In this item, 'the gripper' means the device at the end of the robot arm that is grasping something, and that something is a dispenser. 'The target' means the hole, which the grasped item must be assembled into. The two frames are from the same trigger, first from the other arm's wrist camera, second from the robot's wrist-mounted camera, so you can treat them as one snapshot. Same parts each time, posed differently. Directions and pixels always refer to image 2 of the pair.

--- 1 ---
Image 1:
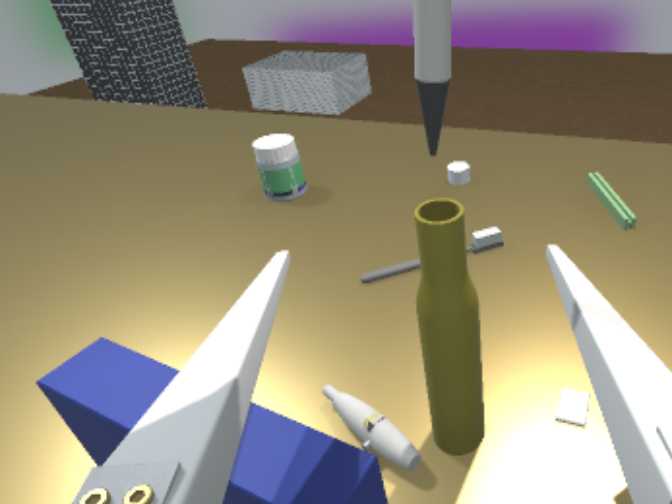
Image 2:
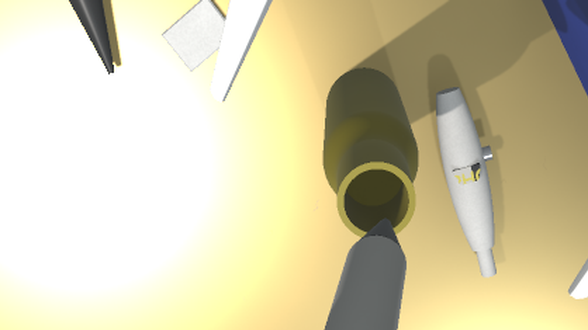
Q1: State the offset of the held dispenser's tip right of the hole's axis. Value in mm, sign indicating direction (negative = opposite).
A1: 1.1
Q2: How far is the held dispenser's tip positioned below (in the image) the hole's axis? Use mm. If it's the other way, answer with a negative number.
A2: -1.3
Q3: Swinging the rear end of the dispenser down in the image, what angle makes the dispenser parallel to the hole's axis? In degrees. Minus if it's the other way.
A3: -1
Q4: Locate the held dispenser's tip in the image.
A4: (385, 223)

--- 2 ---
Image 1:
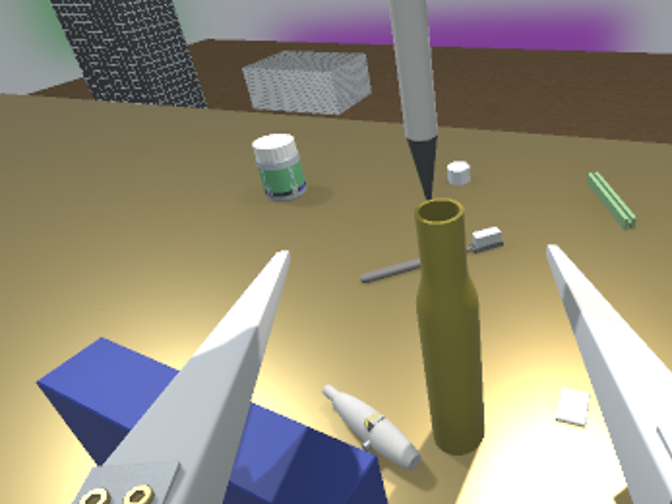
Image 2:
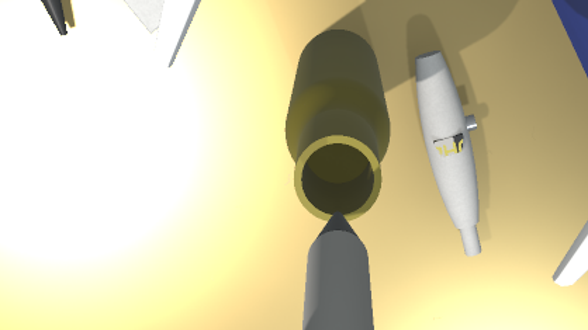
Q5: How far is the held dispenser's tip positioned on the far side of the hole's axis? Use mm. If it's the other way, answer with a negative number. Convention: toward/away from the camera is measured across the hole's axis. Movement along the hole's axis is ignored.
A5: 7.5
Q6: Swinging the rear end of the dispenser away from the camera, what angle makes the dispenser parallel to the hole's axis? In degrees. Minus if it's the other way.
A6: -1
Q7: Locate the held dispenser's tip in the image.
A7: (337, 216)
